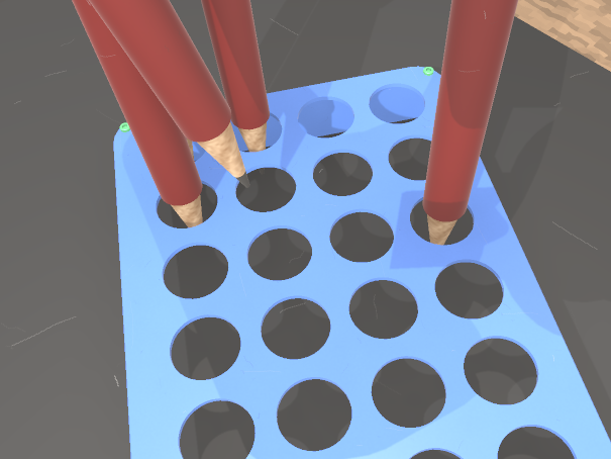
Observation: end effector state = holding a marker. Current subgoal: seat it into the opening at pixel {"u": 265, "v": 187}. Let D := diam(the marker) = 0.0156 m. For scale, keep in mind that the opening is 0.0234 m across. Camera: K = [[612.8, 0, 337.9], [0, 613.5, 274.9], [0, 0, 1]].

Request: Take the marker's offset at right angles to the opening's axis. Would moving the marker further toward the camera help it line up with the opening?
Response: No

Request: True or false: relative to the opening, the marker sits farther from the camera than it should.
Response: False

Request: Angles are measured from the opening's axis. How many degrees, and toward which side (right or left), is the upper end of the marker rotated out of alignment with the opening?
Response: 12° to the left

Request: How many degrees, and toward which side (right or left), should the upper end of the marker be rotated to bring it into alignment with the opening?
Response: 12° to the right

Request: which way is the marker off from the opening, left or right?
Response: left

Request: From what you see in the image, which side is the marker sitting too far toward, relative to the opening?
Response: The left

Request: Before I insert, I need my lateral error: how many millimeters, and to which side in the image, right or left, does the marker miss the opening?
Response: 6.1 mm, left

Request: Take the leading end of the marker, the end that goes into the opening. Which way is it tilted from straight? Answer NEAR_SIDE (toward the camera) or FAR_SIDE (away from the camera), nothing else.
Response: FAR_SIDE
